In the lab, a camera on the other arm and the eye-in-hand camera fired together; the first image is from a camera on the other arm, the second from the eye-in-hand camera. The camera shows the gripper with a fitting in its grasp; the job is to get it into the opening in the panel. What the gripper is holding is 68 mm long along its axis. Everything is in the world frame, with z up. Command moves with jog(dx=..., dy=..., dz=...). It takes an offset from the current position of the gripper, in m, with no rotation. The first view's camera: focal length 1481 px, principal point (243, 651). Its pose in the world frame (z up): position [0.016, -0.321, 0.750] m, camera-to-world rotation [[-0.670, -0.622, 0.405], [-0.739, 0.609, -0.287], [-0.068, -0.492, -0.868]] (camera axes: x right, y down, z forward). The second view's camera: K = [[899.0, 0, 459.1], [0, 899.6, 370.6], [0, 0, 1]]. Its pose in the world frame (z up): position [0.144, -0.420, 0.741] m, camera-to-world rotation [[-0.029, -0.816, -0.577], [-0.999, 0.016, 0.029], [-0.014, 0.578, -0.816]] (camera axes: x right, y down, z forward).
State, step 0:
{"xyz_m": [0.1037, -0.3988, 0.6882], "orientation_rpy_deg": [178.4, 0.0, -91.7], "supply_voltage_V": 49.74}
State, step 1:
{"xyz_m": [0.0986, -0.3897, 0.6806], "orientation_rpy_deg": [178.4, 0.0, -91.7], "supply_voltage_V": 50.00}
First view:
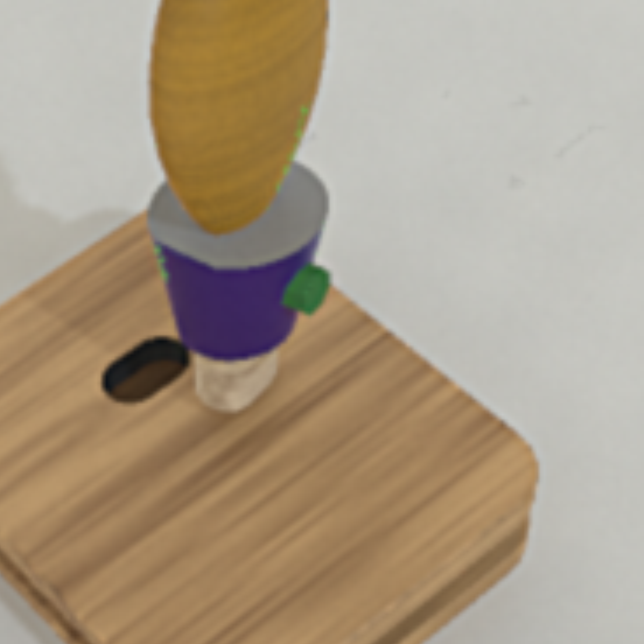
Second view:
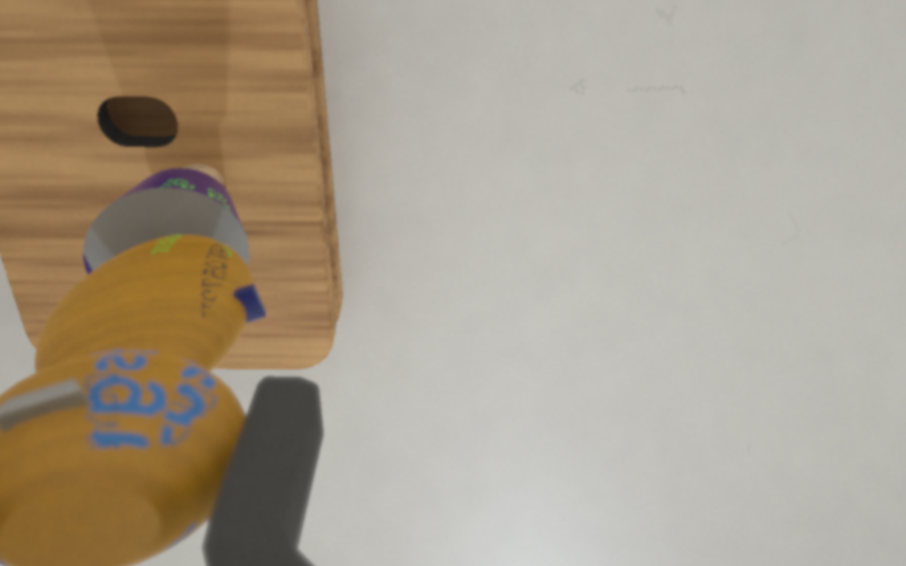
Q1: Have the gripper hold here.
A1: jog(dx=0.0000, dy=0.0000, dz=0.0000)
